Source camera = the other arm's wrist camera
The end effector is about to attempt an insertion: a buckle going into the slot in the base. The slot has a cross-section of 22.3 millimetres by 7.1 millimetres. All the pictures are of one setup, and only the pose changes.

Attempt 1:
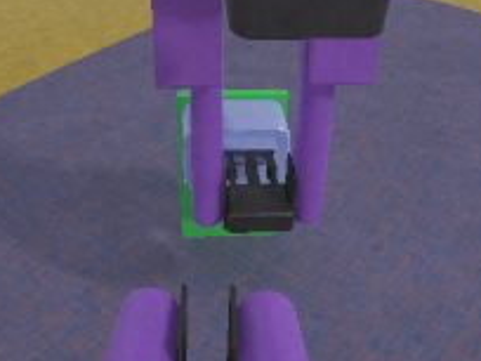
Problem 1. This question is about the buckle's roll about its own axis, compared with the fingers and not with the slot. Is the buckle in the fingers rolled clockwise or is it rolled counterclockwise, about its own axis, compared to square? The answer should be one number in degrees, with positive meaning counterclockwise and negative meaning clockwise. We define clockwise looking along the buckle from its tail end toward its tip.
0
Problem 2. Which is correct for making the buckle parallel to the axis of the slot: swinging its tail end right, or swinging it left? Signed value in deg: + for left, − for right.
0

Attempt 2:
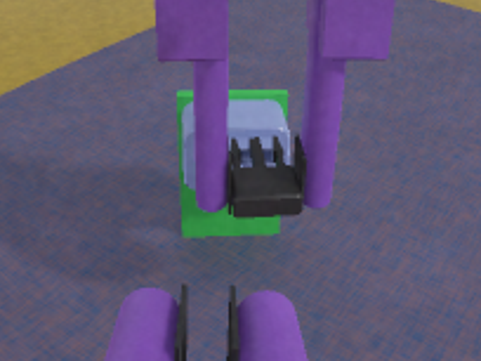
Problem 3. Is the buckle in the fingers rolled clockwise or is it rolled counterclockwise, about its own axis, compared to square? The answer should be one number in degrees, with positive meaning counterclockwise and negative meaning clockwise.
1
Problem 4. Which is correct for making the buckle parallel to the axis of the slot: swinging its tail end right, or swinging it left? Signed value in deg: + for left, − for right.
1

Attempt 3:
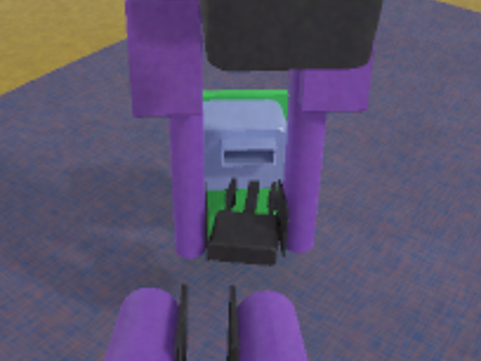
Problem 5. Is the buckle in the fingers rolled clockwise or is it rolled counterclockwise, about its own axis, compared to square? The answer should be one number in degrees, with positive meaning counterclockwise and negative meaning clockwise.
0
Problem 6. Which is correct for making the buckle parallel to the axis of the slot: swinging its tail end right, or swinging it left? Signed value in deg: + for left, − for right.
-11

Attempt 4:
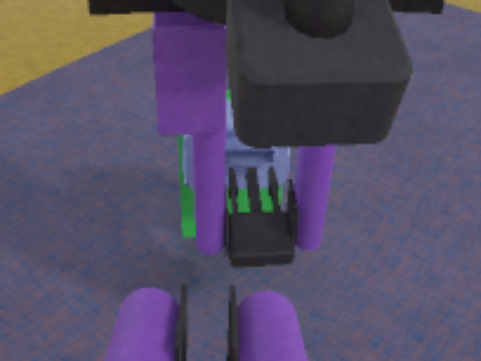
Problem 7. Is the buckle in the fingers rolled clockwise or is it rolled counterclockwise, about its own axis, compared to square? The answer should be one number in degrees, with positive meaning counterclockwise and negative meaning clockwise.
0

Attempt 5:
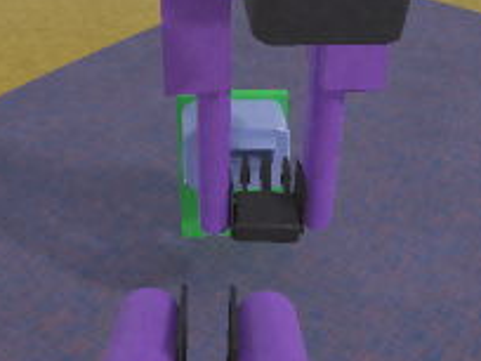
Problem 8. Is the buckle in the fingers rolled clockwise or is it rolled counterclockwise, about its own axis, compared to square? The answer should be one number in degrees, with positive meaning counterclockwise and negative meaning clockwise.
0
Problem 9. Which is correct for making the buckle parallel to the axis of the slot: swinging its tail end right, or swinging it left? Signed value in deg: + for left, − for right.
-6

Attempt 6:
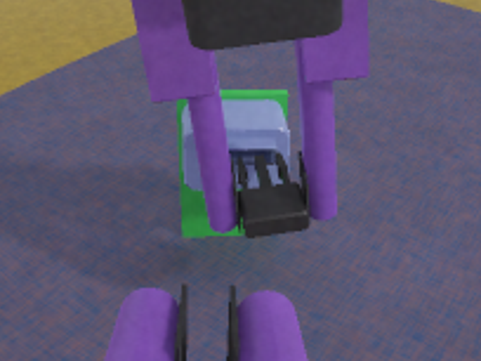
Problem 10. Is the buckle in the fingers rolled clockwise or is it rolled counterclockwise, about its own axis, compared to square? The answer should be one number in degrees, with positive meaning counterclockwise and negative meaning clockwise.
-2
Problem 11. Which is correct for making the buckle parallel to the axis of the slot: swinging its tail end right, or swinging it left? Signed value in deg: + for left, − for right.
3

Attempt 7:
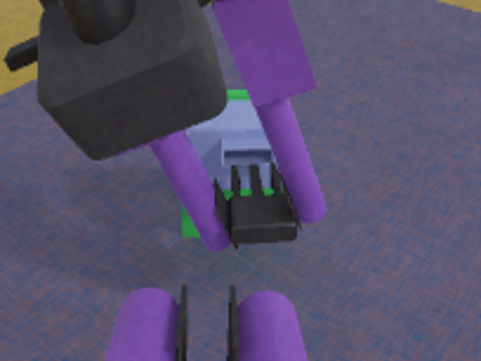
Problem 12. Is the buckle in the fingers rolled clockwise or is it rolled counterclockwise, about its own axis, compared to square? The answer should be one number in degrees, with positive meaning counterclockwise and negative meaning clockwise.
-19
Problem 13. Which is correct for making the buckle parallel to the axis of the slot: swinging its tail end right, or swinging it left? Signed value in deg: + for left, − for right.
0

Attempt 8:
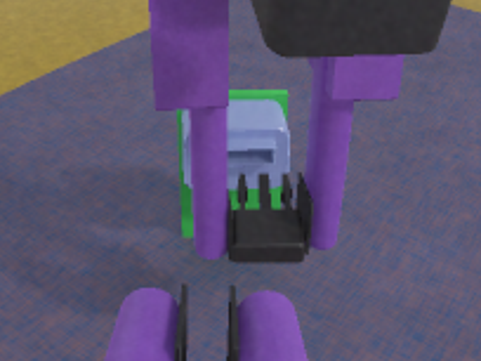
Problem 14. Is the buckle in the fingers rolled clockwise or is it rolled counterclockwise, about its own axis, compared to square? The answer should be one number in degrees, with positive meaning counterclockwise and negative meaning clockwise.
1
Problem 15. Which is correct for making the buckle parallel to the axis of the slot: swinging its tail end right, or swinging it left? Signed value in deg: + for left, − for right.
-4
